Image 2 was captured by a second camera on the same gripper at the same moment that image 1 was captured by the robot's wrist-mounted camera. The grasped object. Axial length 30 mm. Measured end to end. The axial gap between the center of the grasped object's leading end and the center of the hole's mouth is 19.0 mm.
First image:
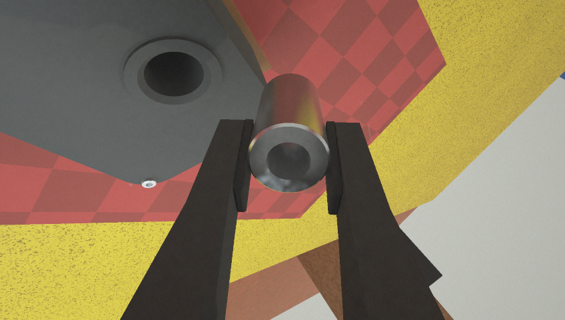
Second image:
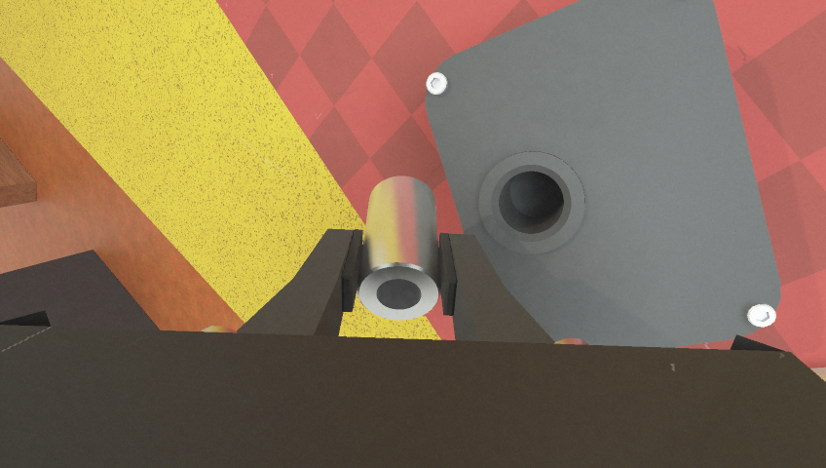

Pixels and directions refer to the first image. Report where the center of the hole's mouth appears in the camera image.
[175, 79]

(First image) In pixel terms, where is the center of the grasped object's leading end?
[290, 102]

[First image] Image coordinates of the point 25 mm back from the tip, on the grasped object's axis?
[288, 148]

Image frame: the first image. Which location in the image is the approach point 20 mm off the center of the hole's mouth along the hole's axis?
[186, 132]

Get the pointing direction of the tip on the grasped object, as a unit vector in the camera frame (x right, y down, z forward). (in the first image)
[0.03, -0.54, 0.84]

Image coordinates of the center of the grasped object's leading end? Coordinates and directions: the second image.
[402, 204]

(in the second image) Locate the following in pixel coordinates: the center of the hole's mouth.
[529, 204]

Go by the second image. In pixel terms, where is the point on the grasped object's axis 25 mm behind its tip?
[399, 276]

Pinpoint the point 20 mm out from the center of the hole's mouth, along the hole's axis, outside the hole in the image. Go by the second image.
[522, 217]

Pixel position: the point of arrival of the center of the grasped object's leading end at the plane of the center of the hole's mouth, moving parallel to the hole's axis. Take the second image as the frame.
[425, 194]

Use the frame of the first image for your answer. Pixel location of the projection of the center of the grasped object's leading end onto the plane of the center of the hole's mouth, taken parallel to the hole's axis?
[270, 58]

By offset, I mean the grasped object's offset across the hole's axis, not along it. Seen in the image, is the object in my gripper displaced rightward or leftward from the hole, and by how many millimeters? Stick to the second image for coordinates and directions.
Leftward, 29.1 mm

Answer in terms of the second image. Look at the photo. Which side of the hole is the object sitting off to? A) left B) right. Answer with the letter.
A

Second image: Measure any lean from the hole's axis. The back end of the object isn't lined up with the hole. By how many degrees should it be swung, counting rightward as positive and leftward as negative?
-17°

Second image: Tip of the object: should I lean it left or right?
Right.

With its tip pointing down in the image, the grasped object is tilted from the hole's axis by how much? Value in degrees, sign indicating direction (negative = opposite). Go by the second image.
-27

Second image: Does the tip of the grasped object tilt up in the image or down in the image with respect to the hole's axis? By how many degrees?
up, 27°

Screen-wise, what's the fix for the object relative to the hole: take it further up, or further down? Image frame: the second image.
Take it further down on the screen.

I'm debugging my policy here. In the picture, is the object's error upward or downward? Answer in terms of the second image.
Upward

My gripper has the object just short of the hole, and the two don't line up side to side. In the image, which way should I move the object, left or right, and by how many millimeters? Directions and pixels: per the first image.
Left, 29.1 mm

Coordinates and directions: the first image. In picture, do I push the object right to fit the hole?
No

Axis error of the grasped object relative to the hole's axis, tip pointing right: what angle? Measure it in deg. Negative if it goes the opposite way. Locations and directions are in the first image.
+16

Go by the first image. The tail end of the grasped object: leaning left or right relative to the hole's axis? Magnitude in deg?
left, 16°
